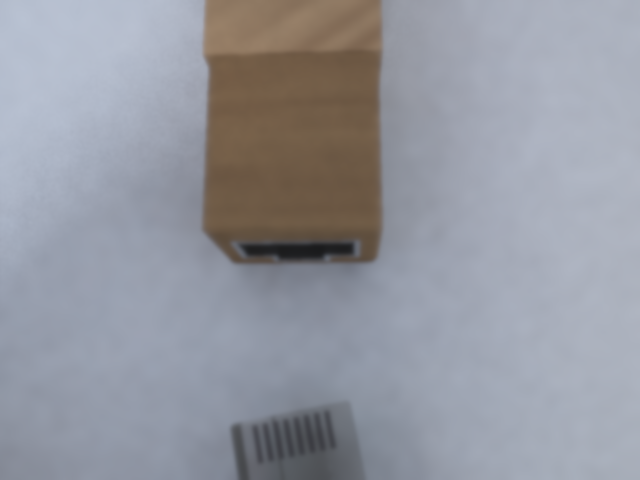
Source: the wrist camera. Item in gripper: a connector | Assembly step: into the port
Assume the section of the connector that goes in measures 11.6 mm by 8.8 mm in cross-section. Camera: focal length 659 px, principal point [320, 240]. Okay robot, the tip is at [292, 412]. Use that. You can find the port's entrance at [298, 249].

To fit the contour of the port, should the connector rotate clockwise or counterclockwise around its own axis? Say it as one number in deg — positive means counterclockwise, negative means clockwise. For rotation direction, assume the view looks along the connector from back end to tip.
1
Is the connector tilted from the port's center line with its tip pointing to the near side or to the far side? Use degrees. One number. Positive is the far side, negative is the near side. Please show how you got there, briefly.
If it were straight, the connector would be seen about 92° from end-on
It's seen about 90° from end-on
Its back end leans 92 - 90 = 2° to the near side, so its tip points to the far side
Answer: 2
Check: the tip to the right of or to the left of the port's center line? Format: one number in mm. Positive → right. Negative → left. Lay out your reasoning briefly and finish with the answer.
Tip at [292, 412], port at [298, 249]
Gap along the axis ≈ 16.5 mm
Pushed straight in, it lands at [293, 250]
Its miss has a component of 4.5 px left
Scale that way ≈ 9.52 px/mm
Offset = 4.5 / 9.52 = 0.5 mm
Answer: -0.5
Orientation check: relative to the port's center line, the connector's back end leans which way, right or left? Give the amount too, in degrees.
right, 11°
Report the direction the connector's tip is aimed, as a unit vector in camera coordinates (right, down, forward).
[-0.19, -0.95, 0.24]
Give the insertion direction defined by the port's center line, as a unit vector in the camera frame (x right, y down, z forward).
[0.00, -0.97, 0.23]
